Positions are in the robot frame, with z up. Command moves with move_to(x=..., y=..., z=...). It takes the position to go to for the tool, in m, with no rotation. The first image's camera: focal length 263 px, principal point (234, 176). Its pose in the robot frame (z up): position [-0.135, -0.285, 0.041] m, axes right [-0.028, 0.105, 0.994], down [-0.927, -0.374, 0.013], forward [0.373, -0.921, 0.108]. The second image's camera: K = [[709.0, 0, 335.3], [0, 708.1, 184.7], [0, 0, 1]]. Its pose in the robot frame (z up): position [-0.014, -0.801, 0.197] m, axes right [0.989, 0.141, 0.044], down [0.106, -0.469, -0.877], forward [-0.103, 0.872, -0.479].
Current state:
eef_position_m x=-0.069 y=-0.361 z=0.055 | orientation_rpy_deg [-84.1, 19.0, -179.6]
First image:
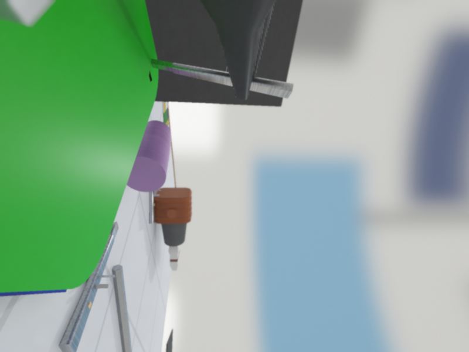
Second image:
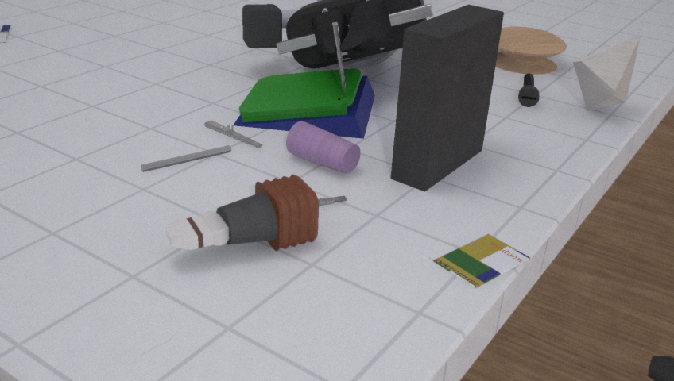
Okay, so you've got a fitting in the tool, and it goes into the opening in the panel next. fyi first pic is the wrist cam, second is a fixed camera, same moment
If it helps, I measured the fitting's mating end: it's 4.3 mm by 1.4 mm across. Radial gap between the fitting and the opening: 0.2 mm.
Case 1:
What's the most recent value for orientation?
[-84.1, 19.0, -179.6]

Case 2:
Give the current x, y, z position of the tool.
x=-0.069 y=-0.361 z=0.055

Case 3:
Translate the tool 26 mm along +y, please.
move_to(x=-0.069, y=-0.335, z=0.055)
